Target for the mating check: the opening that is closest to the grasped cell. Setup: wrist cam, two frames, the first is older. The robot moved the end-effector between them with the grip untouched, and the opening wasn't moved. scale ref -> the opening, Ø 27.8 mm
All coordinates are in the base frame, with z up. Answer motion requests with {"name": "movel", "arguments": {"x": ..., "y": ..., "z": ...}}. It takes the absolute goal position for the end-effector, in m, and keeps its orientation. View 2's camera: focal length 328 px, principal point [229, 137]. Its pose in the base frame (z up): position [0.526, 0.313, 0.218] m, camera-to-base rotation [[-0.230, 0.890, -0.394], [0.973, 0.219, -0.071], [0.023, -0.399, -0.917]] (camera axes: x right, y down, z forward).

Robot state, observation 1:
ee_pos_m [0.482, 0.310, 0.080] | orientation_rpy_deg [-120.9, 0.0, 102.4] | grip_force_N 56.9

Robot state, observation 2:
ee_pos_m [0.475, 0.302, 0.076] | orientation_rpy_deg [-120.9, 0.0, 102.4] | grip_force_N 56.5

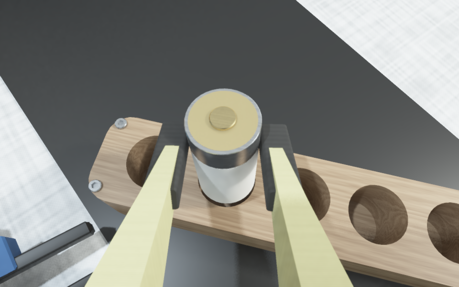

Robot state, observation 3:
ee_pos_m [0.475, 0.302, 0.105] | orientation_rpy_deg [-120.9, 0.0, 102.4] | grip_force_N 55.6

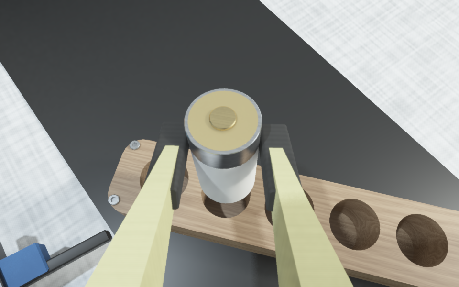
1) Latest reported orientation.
[-120.9, 0.0, 102.4]
